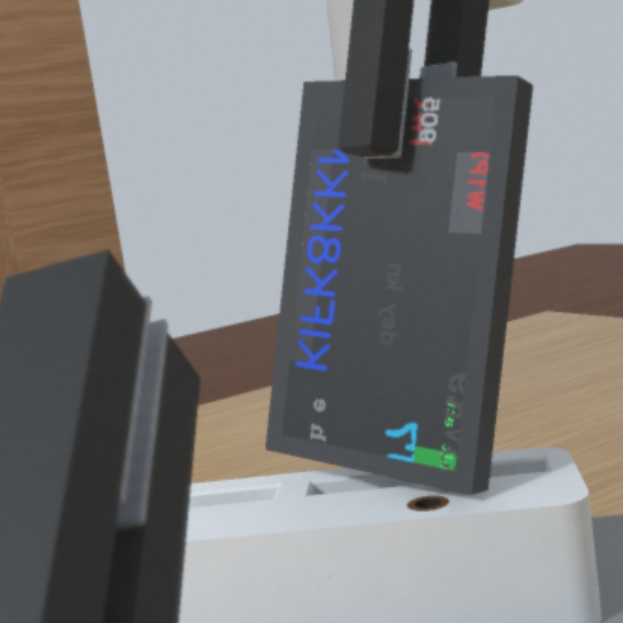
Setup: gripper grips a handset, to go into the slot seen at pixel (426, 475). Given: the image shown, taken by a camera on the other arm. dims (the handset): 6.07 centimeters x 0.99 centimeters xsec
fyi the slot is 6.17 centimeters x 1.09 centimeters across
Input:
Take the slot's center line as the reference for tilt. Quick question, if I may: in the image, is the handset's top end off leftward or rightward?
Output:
It is off 14° rightward.
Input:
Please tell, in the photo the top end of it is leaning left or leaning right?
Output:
right
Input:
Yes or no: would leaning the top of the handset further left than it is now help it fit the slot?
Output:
yes
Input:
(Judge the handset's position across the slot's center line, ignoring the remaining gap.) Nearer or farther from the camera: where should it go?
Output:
farther
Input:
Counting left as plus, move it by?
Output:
-14.0 mm
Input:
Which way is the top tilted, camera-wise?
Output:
Away from the camera.
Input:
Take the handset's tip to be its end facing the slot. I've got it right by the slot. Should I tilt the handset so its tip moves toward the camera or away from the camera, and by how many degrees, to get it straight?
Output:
Tip away from the camera, 8°
